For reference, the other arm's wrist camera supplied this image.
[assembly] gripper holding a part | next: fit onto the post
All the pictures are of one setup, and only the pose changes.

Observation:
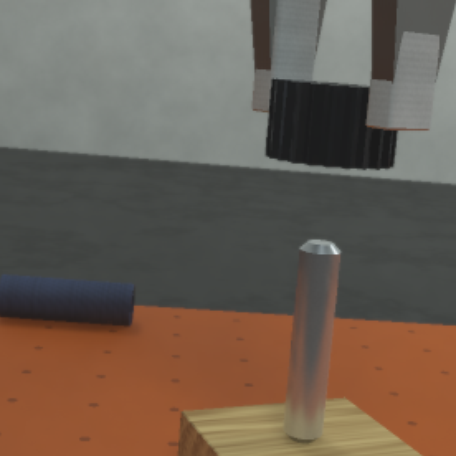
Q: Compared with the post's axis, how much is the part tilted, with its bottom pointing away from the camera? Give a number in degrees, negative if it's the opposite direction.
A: 0

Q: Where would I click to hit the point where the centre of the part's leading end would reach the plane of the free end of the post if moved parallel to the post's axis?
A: [321, 242]

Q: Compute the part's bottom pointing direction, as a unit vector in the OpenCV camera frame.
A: [-0.08, 0.98, 0.16]

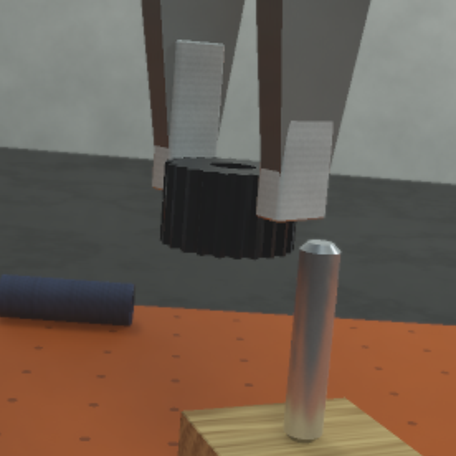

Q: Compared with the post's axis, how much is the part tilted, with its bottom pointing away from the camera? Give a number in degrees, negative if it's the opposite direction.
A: 0

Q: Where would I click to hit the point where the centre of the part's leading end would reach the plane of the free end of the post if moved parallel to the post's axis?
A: [226, 244]

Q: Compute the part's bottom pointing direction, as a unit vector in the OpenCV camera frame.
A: [-0.08, 0.98, 0.16]

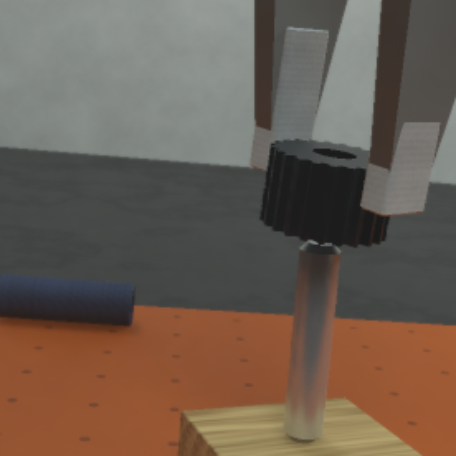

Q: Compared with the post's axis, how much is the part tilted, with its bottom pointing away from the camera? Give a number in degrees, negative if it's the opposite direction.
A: 5

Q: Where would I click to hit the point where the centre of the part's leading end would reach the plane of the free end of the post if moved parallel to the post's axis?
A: [320, 242]

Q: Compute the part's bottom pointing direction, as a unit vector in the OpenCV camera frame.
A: [-0.13, 0.96, 0.25]

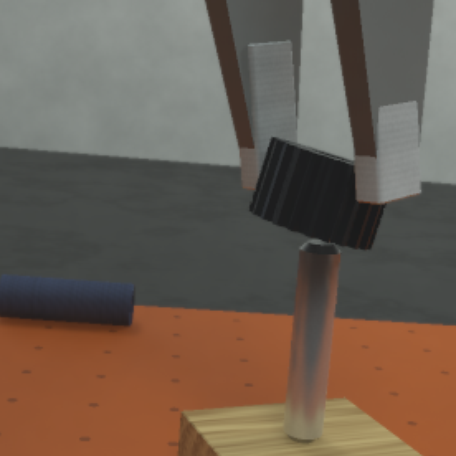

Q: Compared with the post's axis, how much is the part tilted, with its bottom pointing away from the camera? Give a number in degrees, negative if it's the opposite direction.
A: -3

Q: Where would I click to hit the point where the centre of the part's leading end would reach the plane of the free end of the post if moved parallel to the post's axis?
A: [308, 243]

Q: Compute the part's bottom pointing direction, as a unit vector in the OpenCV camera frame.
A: [-0.30, 0.95, 0.12]

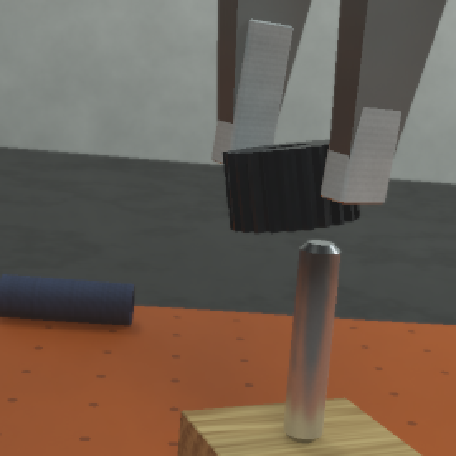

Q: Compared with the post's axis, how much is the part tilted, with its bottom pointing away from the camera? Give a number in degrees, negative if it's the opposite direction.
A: -2

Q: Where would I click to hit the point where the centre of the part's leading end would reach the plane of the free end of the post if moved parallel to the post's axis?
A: [292, 243]

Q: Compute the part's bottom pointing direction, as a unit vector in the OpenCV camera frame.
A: [0.10, 0.99, 0.10]

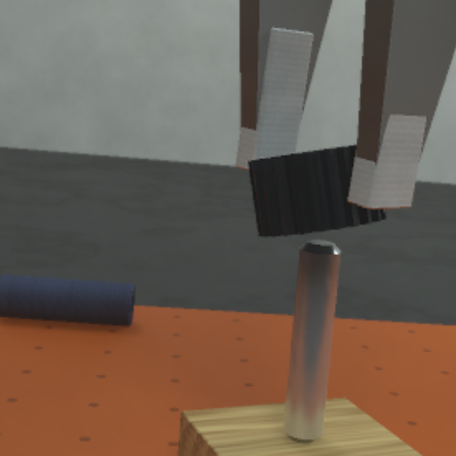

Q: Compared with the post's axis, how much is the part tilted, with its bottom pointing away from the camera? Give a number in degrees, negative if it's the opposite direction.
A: -6

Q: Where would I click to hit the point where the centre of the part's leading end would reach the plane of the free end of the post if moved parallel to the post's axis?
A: [320, 243]

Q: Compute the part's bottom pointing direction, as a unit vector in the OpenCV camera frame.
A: [0.15, 0.99, 0.03]

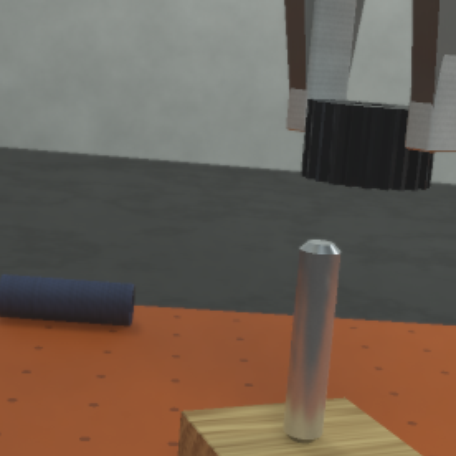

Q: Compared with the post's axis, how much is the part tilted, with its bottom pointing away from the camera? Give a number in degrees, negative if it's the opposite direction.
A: 0

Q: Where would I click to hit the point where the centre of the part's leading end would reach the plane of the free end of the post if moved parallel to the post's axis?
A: [358, 245]

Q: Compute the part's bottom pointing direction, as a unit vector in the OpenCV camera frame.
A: [-0.08, 0.98, 0.16]

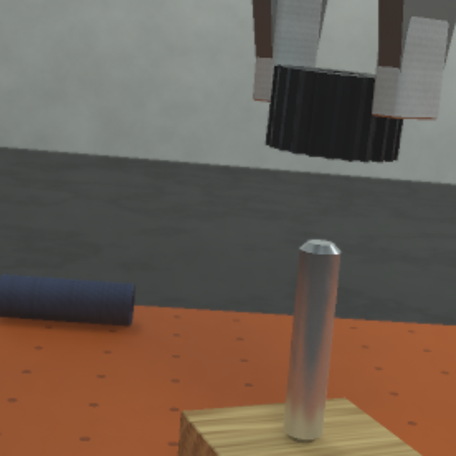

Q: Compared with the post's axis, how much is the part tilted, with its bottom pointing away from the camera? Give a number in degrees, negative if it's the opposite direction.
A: 2

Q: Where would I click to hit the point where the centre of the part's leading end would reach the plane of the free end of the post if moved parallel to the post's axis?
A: [321, 247]

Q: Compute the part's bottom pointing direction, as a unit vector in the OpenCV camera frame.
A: [-0.10, 0.98, 0.19]
